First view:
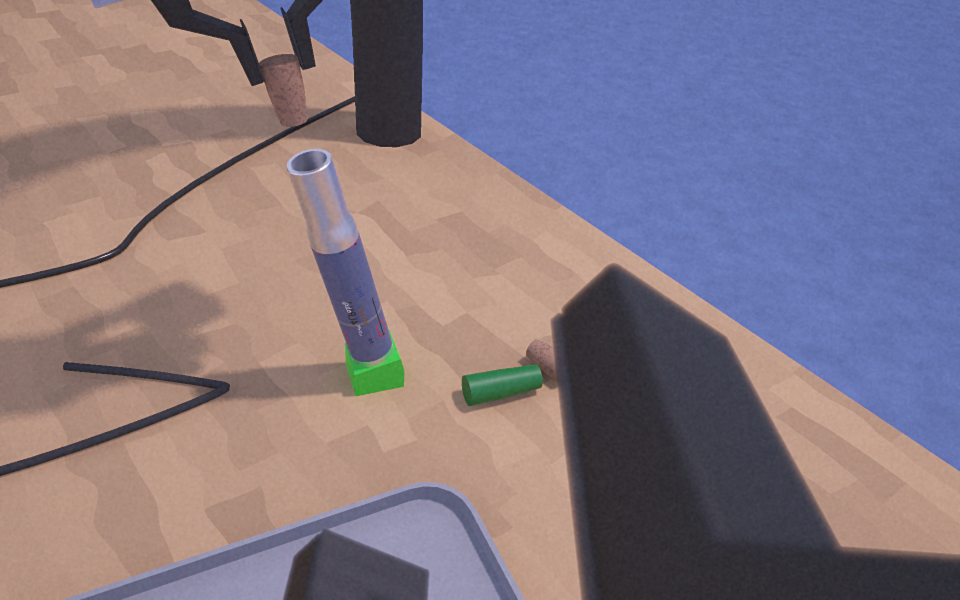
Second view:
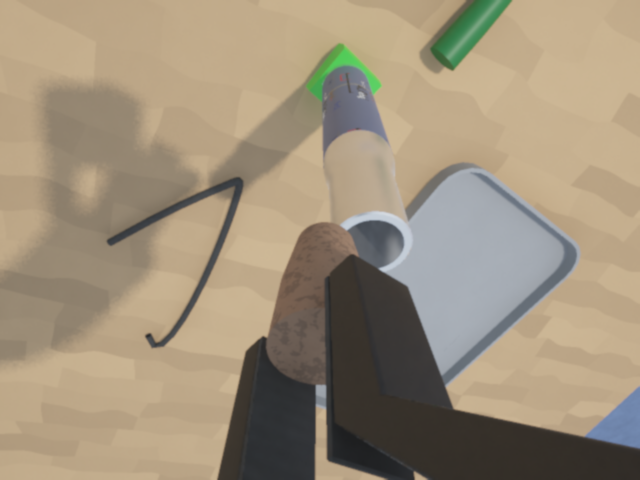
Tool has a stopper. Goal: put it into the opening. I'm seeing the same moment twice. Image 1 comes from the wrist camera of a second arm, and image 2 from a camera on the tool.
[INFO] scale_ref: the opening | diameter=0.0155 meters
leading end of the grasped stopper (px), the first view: [294, 121]
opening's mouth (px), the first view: [308, 161]
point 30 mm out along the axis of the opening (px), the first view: [287, 96]
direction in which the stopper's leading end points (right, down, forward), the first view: [0.09, 0.80, 0.60]
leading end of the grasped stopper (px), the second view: [325, 246]
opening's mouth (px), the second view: [371, 246]
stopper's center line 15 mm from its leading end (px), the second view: [323, 297]
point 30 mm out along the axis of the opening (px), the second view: [390, 355]
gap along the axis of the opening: 11.6 mm
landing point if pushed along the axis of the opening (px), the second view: [324, 213]
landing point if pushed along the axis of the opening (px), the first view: [302, 144]

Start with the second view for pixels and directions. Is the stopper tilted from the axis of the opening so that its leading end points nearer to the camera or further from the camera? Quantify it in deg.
7° further

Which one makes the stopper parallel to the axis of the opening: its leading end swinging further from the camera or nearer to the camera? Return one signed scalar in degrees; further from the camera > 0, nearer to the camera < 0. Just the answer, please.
-7

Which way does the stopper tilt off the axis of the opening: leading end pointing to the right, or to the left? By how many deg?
1° right

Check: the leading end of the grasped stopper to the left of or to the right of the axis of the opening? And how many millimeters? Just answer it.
10.0 mm left

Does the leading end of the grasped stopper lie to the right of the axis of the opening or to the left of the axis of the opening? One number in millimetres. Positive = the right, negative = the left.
-10.0

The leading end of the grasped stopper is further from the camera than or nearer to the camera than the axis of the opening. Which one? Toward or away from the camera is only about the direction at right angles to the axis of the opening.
nearer

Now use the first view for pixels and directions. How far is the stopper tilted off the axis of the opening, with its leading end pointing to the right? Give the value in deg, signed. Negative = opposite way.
-4

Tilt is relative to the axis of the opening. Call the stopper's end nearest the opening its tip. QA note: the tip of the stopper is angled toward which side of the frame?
Left
